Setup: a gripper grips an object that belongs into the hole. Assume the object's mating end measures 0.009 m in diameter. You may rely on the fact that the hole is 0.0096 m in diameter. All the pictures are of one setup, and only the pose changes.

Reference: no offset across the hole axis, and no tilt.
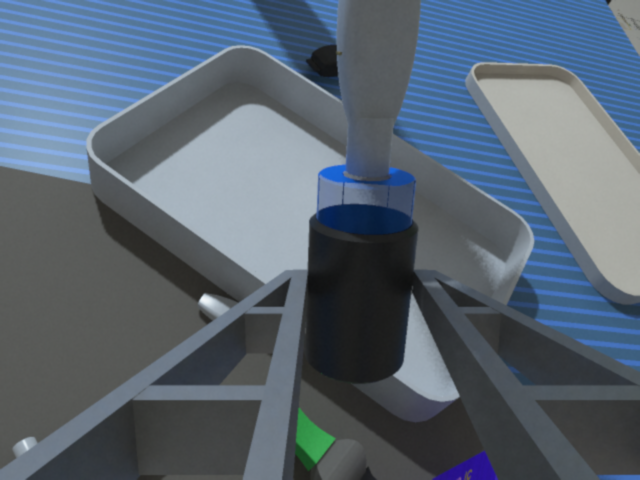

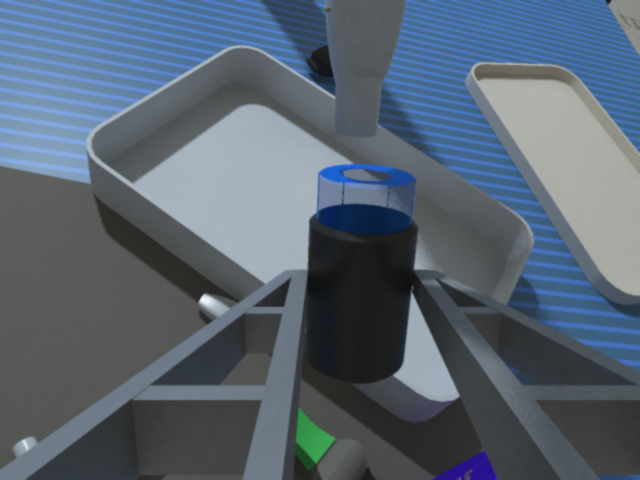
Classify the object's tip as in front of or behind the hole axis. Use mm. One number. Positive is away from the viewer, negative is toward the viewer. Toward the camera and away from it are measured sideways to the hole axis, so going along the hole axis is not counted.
2.3
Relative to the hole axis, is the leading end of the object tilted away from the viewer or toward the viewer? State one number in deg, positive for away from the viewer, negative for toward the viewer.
0
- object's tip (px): (354, 133)
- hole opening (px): (367, 174)
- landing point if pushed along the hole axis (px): (352, 171)
